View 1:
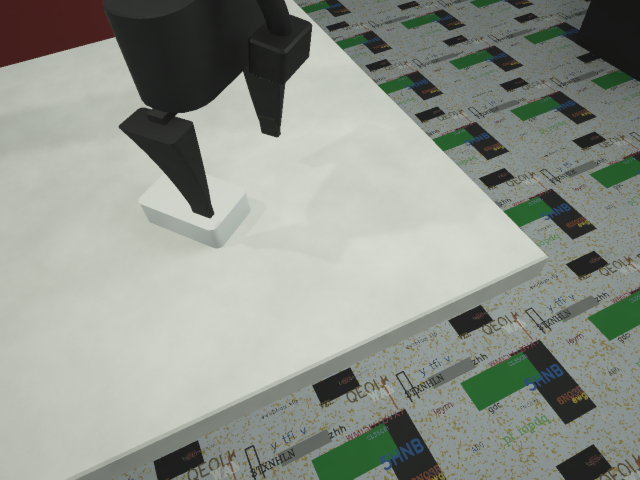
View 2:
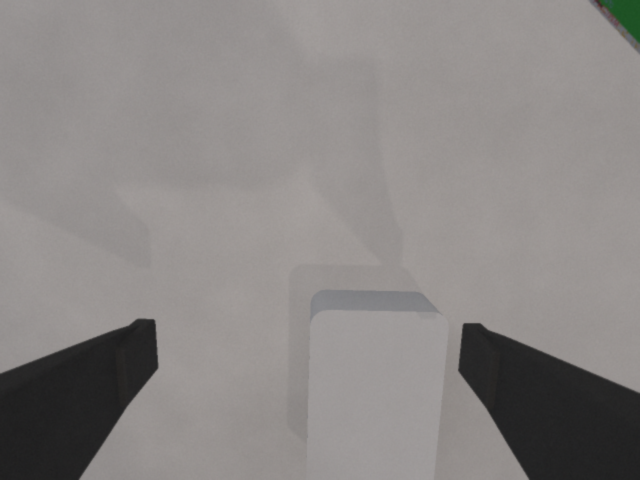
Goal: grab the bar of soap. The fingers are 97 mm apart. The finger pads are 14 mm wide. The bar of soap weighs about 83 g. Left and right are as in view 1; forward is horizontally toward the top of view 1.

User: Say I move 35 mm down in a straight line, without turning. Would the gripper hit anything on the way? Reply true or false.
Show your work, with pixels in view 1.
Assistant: Path of the gripper's tip: (239, 170) to (247, 199)
Height above the table: 44 mm to 10 mm
After 20 mm, a finger hits the bar of soap at (215, 228).
Answer: true
